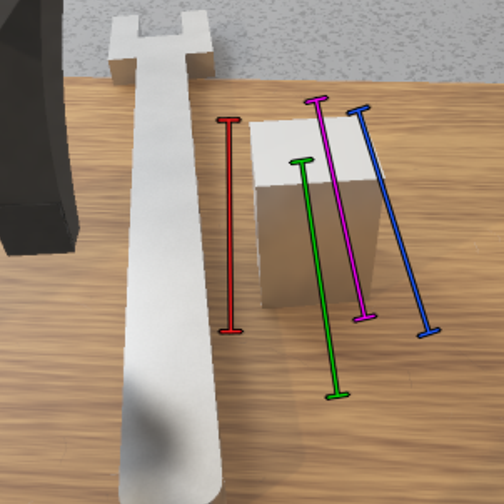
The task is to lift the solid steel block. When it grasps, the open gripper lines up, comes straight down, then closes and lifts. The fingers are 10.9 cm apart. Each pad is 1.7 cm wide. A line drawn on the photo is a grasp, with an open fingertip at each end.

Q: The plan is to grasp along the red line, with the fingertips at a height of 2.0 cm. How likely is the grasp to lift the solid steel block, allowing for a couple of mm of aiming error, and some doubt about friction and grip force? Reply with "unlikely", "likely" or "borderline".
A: unlikely
